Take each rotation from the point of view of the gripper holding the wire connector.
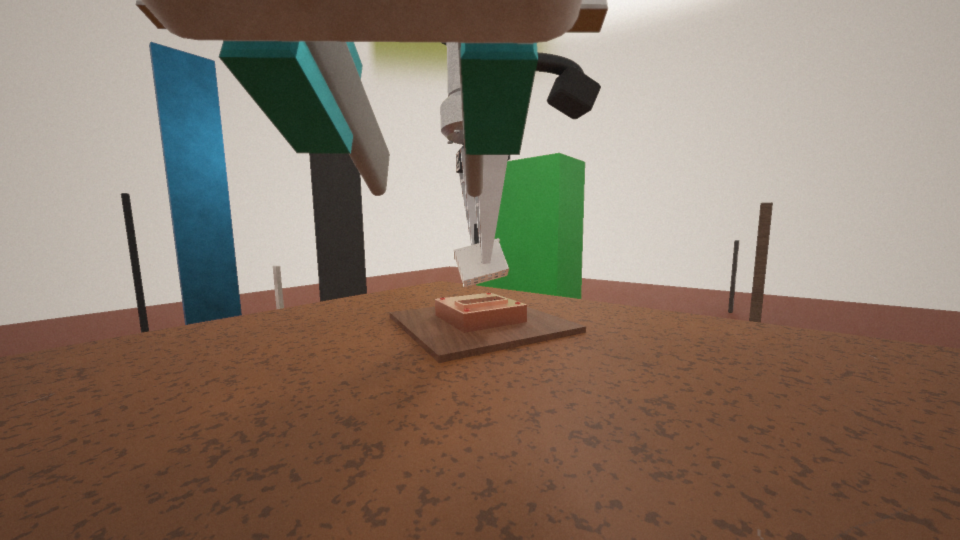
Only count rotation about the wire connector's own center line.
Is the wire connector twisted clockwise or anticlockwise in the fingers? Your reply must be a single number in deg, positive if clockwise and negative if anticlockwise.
4
